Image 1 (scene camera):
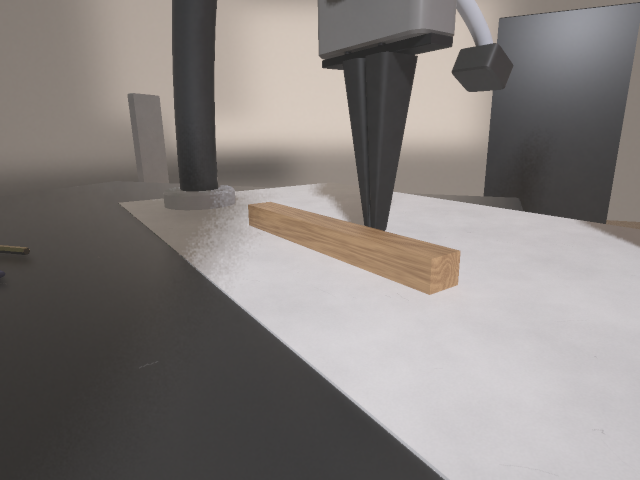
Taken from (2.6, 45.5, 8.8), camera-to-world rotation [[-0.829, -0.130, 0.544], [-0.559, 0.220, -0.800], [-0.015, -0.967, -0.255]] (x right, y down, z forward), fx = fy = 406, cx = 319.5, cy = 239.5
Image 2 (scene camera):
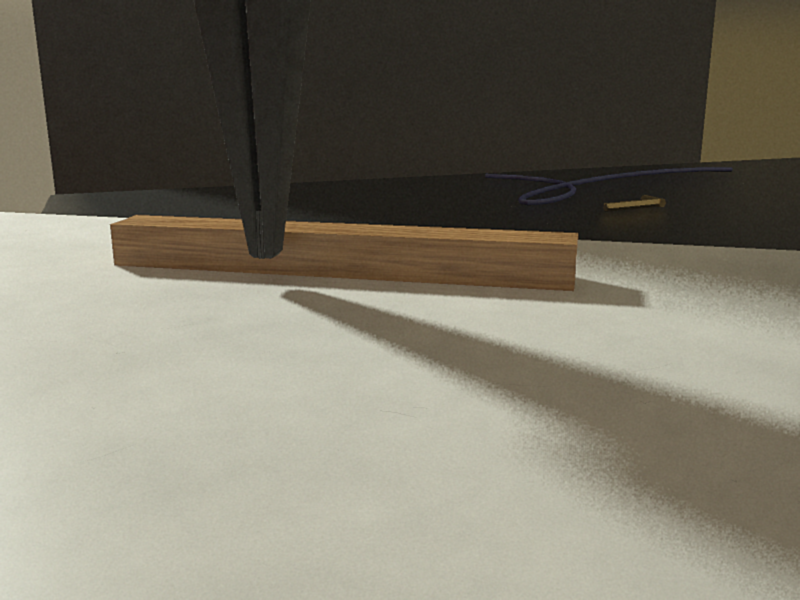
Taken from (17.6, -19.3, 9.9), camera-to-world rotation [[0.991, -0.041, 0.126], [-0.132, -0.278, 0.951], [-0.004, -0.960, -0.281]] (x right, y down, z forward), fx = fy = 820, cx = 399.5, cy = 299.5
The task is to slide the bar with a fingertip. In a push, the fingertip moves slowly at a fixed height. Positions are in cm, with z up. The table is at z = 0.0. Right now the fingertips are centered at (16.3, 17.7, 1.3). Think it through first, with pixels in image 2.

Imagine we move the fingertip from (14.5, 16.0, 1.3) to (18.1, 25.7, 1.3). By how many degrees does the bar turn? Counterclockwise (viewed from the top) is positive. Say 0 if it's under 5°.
Center of mass: (336, 250)
Path: (222, 267) to (302, 222)
Looking along the push, its line passes 3.6 cm left of the center of mass.
Pushing on the left turns it clockwise.
Answer: -34
